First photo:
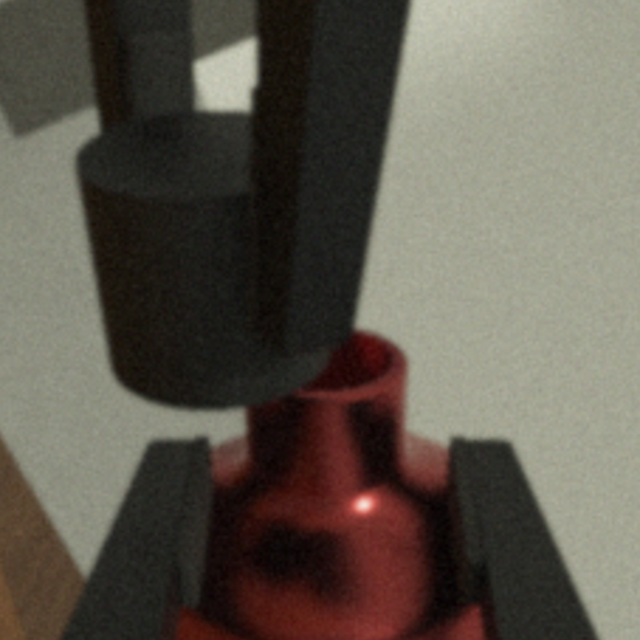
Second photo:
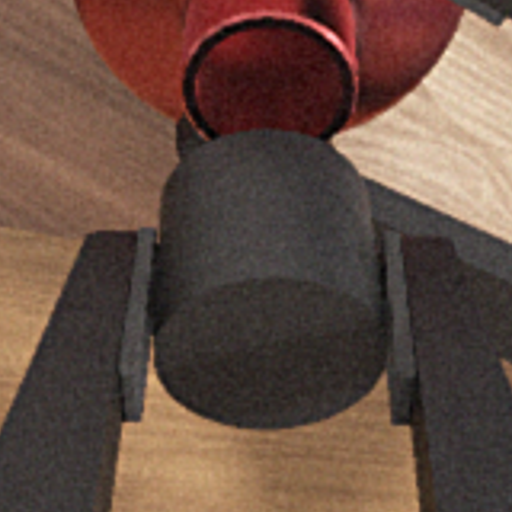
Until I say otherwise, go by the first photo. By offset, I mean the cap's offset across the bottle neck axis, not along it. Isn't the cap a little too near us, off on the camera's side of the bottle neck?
Yes
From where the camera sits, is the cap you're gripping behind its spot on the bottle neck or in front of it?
In front
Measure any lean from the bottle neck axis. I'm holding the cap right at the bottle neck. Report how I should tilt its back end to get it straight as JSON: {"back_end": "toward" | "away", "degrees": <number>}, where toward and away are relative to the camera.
{"back_end": "away", "degrees": 3}
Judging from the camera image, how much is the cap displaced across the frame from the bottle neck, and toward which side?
12 mm toward the left
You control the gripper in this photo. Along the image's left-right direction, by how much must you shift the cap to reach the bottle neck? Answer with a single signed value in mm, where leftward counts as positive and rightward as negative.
-12 mm
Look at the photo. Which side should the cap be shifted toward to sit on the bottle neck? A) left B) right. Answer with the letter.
B
